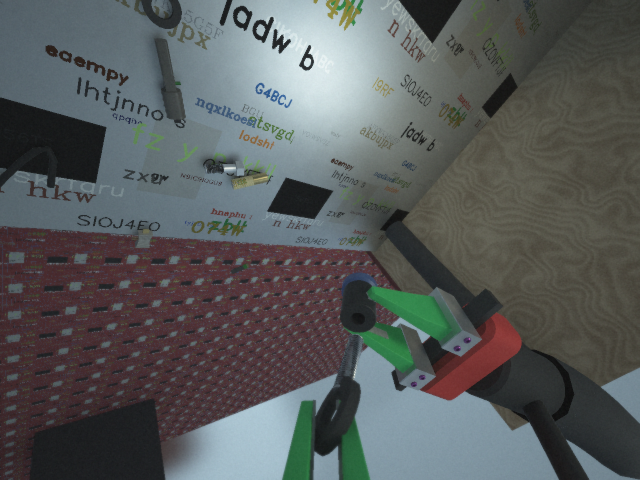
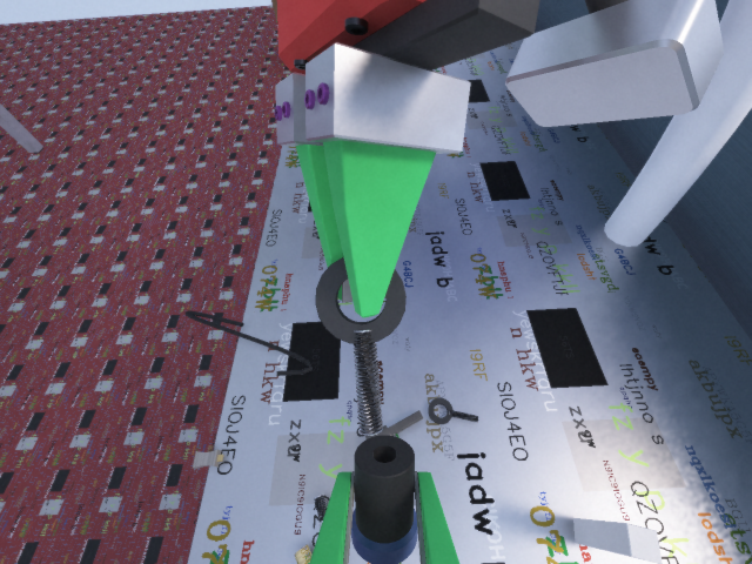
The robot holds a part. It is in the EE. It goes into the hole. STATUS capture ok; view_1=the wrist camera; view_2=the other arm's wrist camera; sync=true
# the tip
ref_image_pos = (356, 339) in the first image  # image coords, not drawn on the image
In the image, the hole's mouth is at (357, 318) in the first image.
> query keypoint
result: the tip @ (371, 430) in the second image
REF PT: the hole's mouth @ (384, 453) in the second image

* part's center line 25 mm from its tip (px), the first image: (345, 376)
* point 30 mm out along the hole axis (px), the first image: (355, 360)
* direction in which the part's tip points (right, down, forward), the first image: [0.29, -0.36, 0.88]
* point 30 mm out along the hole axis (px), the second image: (384, 372)
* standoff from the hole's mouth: 10.8 mm
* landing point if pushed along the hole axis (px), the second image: (371, 459)
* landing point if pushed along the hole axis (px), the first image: (357, 325)

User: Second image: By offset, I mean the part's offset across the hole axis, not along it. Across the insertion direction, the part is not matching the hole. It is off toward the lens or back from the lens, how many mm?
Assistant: Toward the lens, 2.5 mm.

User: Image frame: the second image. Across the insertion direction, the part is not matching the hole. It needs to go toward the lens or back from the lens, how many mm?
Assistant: Back from the lens, 2.5 mm.

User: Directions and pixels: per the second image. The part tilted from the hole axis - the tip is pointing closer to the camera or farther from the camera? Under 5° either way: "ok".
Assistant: closer

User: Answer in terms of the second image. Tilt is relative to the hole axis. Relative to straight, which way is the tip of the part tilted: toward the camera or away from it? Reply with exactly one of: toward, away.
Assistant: toward

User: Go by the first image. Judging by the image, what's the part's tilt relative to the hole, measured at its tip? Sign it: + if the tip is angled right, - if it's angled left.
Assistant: 9.3°

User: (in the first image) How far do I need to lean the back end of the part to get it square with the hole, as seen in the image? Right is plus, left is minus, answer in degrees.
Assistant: 9.3°
